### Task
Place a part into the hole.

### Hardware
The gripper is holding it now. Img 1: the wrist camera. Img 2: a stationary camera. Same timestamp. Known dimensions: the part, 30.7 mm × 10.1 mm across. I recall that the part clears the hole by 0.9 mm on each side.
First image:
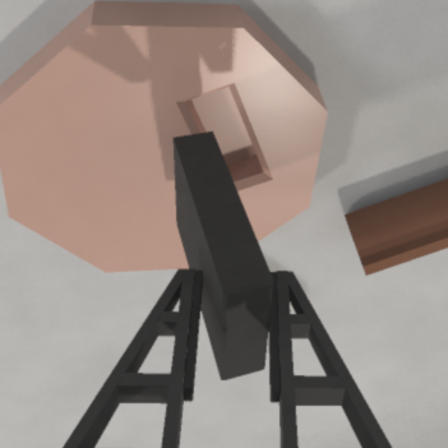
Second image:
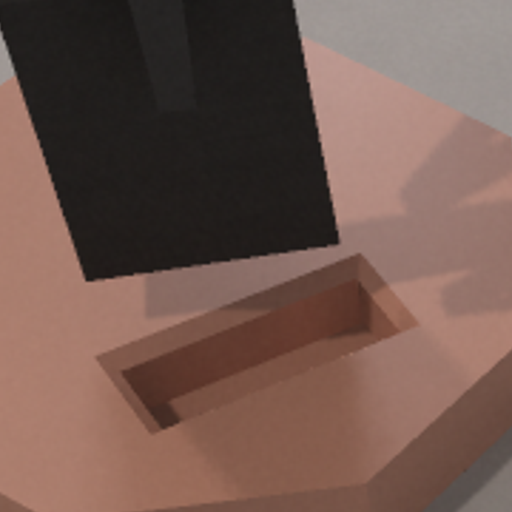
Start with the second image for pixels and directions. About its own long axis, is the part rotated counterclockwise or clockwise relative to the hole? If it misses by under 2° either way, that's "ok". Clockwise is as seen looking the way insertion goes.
clockwise

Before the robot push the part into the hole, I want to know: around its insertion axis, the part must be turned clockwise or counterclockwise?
Counterclockwise

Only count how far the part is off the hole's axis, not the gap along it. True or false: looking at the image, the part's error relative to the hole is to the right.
False

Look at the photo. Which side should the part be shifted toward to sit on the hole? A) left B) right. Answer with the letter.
B

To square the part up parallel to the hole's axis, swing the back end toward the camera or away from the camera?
away

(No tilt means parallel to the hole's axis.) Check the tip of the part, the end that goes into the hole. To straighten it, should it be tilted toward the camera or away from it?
Toward the camera

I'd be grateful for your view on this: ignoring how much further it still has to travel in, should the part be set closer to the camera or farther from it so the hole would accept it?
closer

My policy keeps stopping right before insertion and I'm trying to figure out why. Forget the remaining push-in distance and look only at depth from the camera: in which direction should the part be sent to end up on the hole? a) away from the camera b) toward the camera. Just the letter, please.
b
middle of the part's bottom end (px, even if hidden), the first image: [193, 177]
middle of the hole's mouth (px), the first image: [227, 143]
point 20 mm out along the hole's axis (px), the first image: [235, 193]
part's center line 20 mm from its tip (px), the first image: [212, 233]
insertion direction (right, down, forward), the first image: [-0.15, -0.57, 0.81]
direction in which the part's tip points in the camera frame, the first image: [-0.31, -0.57, 0.76]
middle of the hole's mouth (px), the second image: [259, 340]
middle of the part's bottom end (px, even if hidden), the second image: [209, 235]
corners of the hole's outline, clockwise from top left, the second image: [116, 360], [354, 266], [399, 321], [159, 418]
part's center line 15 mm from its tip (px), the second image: [188, 155]
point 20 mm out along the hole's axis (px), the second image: [232, 219]
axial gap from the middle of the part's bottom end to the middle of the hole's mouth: 9.4 mm
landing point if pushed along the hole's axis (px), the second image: [222, 291]
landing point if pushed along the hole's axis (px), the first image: [191, 154]

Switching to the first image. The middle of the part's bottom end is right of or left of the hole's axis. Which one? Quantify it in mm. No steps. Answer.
10.2 mm left

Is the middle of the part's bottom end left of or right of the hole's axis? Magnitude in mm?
10.2 mm left
